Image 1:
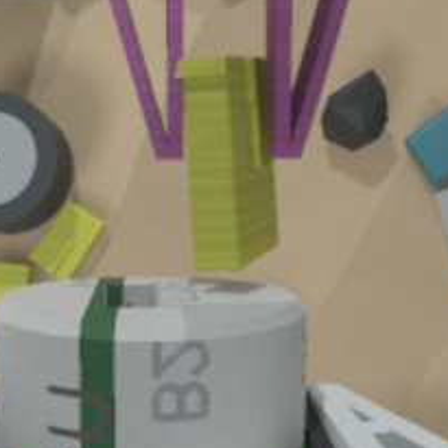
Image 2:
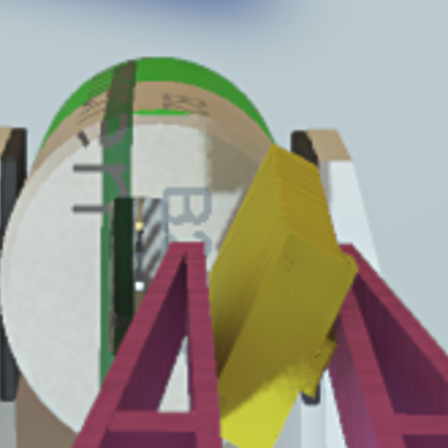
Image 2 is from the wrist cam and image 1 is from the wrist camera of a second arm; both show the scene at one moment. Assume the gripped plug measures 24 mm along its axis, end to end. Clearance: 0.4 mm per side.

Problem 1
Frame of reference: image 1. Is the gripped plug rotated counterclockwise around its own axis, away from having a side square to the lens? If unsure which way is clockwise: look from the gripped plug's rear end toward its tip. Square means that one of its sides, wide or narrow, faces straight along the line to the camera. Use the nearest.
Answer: no

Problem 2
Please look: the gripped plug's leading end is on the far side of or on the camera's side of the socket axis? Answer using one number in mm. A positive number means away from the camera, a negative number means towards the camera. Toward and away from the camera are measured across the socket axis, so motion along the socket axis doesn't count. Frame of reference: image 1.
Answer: 7.4

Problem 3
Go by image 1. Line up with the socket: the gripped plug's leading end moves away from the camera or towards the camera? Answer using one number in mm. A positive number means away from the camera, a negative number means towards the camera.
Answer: -7.4

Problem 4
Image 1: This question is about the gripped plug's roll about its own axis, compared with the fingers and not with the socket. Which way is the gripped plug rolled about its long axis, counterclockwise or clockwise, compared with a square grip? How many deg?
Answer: 26.6° clockwise

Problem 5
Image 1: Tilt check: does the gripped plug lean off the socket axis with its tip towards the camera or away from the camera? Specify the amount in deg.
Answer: 4.1° away

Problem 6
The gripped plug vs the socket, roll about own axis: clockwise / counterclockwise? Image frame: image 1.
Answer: clockwise

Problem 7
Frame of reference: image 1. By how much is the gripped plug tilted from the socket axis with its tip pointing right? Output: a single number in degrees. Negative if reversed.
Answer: 3.6

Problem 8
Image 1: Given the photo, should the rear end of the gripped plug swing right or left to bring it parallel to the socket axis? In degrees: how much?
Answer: 3.6° right
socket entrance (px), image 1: (128, 295)
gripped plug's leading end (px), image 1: (239, 258)
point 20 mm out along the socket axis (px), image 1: (128, 116)
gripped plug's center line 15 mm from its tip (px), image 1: (231, 133)
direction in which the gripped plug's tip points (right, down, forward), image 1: [0.07, 1.00, -0.06]
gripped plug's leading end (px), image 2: (263, 220)
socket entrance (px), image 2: (138, 276)
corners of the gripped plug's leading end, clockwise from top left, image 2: (271, 140), (319, 166), (255, 300), (207, 273)
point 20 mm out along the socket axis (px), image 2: (135, 371)
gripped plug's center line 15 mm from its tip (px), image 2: (271, 291)
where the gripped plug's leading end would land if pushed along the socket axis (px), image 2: (260, 209)
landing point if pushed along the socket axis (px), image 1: (239, 285)

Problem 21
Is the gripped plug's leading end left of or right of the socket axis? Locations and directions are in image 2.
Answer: right

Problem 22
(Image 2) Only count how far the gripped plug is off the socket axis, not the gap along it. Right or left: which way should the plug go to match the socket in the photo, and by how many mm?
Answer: Left, 13.7 mm
